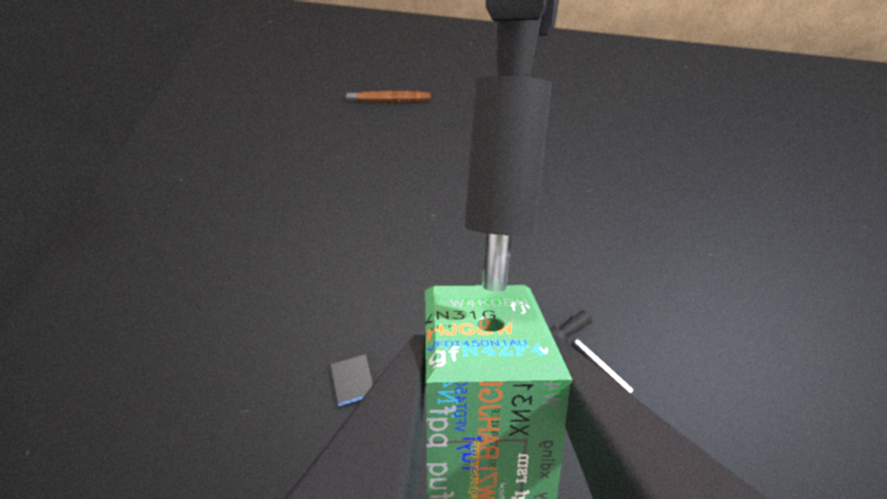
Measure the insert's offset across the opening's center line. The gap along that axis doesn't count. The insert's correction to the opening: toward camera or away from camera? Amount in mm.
Toward camera, 1 mm.

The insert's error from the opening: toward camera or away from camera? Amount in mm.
Away from camera, 1 mm.

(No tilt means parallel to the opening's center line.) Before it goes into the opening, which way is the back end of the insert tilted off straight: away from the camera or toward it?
The back end is tilted 10° away from the camera.

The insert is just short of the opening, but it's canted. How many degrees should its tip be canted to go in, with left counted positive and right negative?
-2°
